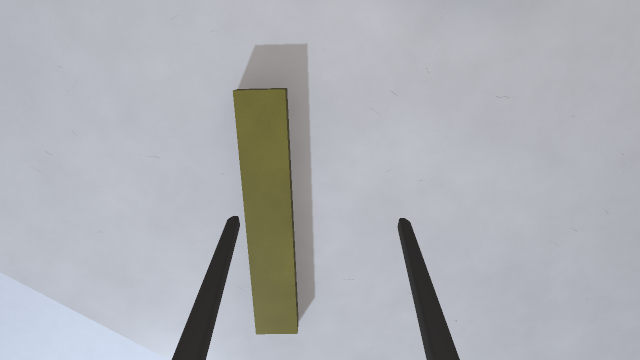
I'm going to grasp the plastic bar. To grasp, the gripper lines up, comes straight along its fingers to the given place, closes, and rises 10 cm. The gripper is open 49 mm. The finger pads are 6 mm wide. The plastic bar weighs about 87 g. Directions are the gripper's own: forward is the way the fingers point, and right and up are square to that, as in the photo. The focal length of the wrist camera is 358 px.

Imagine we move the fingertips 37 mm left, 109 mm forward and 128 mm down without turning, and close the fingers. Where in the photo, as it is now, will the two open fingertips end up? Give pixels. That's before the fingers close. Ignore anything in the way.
(239, 239) and (303, 239)

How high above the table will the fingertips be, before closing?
7 mm

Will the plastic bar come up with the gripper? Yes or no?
Yes

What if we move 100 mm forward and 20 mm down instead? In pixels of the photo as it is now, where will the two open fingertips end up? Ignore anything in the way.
(277, 120) and (364, 121)

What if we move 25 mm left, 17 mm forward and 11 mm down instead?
(182, 209) and (317, 211)

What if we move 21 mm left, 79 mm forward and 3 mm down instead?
(226, 110) and (327, 111)

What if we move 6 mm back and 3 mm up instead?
(234, 229) and (403, 232)

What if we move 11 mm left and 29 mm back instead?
(171, 304) and (372, 307)

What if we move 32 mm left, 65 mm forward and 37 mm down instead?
(210, 182) and (306, 183)

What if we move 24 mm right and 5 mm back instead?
(317, 232) and (482, 235)
